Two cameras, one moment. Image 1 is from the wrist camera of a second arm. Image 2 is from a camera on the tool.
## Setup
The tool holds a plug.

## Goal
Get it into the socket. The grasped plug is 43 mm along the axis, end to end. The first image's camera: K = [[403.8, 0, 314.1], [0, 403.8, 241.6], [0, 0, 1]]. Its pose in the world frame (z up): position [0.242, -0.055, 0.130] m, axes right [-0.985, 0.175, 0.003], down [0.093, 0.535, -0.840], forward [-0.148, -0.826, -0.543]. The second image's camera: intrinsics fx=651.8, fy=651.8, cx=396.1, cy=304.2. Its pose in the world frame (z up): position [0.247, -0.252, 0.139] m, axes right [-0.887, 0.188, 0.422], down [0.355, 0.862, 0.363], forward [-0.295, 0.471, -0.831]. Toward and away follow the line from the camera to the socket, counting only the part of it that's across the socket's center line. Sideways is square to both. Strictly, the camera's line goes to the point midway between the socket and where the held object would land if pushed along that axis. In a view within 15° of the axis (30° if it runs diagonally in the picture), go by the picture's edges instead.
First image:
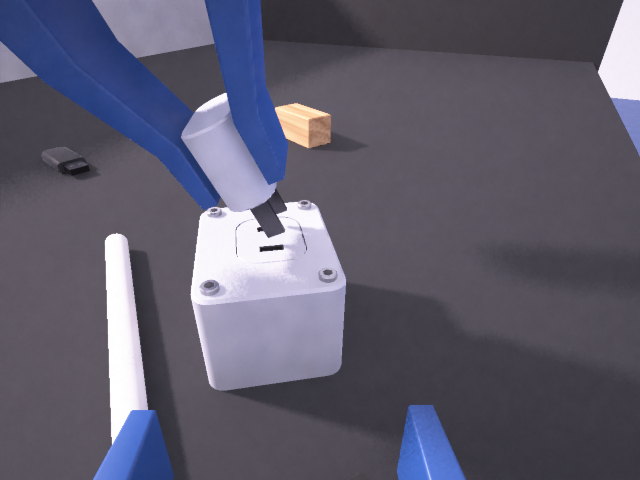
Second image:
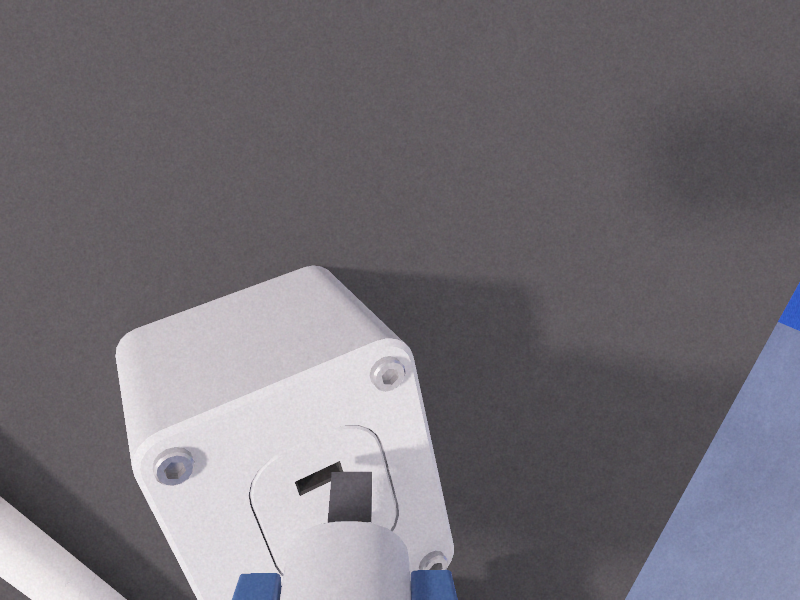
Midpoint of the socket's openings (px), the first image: [269, 238]
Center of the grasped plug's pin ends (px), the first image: [278, 223]
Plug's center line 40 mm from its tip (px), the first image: [216, 119]
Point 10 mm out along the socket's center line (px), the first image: [268, 212]
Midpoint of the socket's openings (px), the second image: [329, 506]
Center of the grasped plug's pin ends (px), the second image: [353, 502]
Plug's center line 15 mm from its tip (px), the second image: [349, 581]
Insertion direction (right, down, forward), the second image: [-0.42, -0.36, 0.83]
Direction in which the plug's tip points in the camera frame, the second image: [-0.03, -0.49, 0.87]
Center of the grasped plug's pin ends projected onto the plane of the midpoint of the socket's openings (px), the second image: [344, 487]
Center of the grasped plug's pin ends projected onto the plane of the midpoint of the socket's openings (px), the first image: [278, 233]
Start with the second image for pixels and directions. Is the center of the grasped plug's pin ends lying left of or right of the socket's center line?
Right
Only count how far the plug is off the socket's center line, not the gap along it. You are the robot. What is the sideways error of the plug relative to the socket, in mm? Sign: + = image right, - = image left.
+3.7 mm
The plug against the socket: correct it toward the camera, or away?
away
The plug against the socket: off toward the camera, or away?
toward the camera
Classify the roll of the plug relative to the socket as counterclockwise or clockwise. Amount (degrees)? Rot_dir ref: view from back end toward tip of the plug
Clockwise, 11 deg
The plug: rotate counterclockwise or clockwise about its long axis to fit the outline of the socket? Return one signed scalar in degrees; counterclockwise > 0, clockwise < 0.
11
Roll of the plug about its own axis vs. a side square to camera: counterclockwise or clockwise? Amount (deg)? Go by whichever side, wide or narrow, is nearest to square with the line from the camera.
Counterclockwise, 3 deg
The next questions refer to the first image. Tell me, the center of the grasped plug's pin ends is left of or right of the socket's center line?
Right
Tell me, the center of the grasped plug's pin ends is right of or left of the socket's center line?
Right
